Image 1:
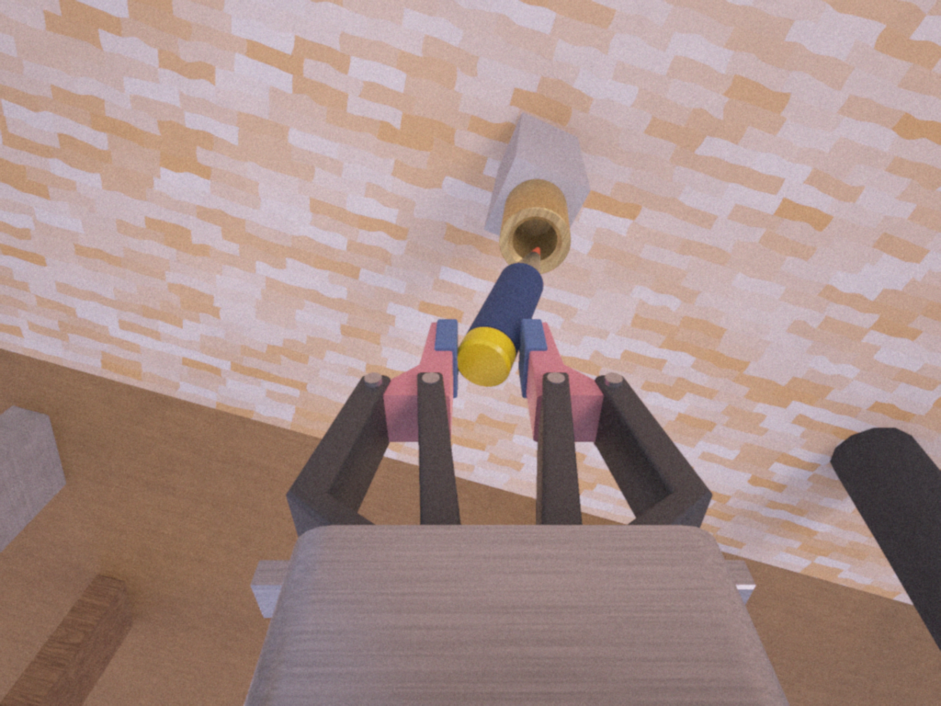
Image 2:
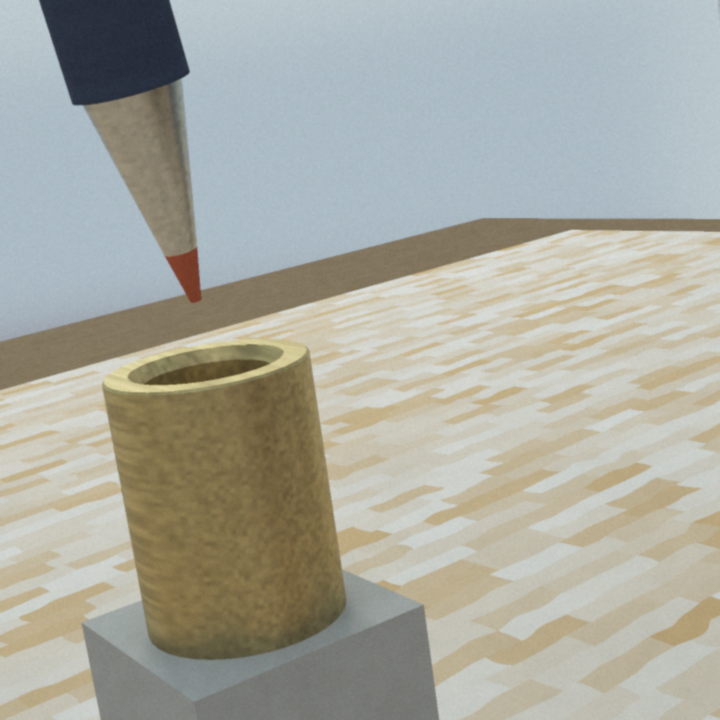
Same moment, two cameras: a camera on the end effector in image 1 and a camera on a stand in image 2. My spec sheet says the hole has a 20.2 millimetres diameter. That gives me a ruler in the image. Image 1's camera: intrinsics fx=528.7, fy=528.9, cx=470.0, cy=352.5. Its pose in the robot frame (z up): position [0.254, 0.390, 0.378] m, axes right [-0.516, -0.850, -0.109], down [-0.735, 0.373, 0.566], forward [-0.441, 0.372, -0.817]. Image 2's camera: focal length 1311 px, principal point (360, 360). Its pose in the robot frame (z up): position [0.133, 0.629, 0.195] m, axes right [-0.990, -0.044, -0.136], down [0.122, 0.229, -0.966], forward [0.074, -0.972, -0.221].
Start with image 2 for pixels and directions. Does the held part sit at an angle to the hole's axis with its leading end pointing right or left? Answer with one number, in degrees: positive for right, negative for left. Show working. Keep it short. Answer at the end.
Leading end at (195, 300)
30 mm back along its center line: (138, 110)
If it were straight, that would be at (162, 103)
The difference has a component of 25.3 px left
At about 6.88 px/mm, that's 25.3 / 6.88 = 3.7 mm
Its rear end leans asin(3.7 / 30) = 7° that way, so its leading end points right
So: 7

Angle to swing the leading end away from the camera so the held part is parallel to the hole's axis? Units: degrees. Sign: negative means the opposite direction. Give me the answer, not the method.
-8

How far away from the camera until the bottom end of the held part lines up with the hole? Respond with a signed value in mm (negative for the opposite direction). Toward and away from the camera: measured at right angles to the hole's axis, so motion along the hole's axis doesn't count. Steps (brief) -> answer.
Image 2: leading end at (195, 300), hole at (205, 363)
Image 1: leading end at (537, 249), hole at (534, 242)
Let g be the gap along the axis, d the offset away from image 2's camera, and s the offset to the right in image 2
s ≈ 0.1 mm
In image 2 it looks 9.8 mm out along the axis: 0.98 g + 0.21 d = 9.8
In image 1 it looks 1.4 mm across the axis (right is positive): 0.77 d + 0.64 s = 1.4
Solving: g = 9.6 mm, d = 1.7 mm
So: -1.7
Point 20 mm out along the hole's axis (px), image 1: (534, 261)
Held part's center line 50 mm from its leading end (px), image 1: (511, 304)
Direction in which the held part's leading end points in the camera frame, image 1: [0.29, -0.55, 0.78]
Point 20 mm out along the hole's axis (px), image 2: (184, 235)
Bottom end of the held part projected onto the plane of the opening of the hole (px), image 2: (206, 361)
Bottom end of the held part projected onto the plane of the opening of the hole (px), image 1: (537, 240)
